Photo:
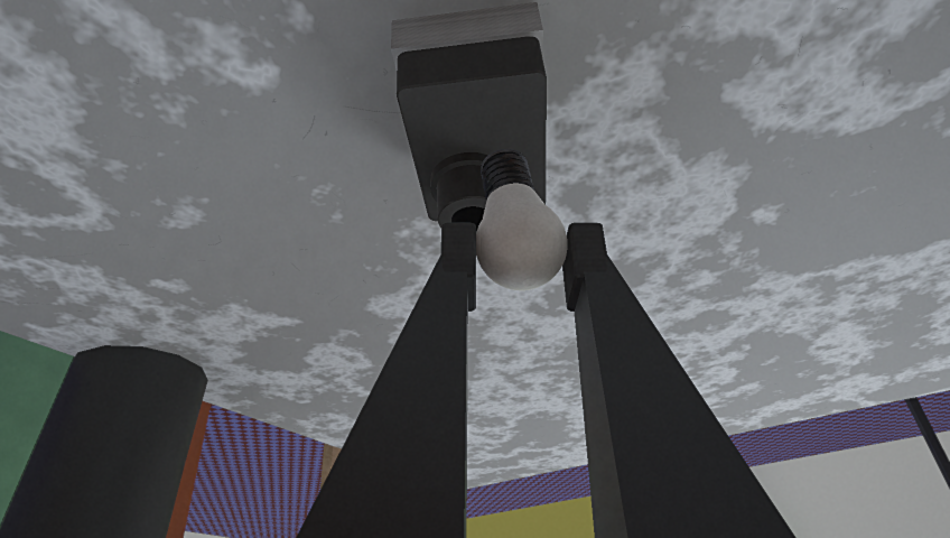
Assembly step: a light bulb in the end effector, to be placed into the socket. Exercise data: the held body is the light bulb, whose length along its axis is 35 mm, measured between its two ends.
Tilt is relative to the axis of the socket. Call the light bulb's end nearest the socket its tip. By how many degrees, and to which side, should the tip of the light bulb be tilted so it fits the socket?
4° to the right
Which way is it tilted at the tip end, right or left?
left
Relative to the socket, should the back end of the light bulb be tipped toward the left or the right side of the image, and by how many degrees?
Toward the left side, 4 degrees
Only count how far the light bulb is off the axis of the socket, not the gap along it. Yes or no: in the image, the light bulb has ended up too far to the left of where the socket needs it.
No
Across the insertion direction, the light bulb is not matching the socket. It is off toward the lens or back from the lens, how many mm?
Toward the lens, 33.1 mm.
